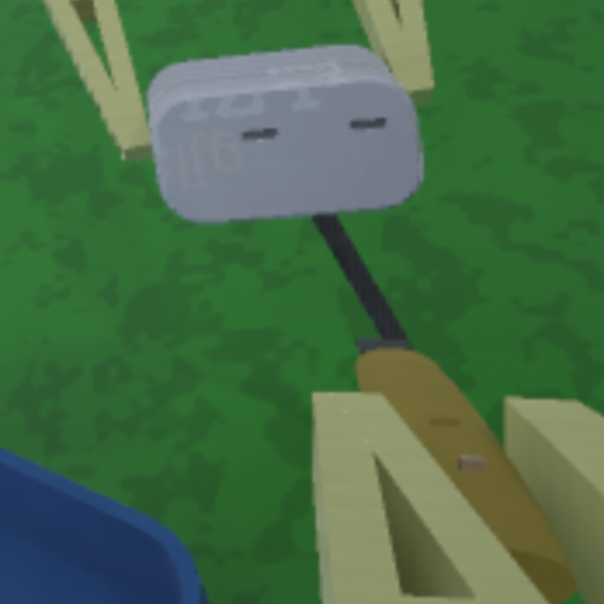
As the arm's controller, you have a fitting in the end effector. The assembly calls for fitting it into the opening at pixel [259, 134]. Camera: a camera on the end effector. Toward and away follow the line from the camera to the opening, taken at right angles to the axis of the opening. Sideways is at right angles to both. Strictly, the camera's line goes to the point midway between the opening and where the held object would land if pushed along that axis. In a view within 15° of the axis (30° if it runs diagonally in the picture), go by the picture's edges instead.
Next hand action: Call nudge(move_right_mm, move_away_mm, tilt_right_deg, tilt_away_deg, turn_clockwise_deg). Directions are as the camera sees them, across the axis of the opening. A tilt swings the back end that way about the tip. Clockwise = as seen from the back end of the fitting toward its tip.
nudge(-3.7, 4.8, -3, 5, -8)
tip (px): (381, 343)
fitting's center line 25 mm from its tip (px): (468, 494)
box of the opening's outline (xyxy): [240, 128, 277, 140]
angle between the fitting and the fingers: 7°
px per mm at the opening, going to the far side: 7.3
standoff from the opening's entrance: 69 mm
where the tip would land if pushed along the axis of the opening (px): (273, 94)
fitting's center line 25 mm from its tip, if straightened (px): (464, 533)
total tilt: 6°
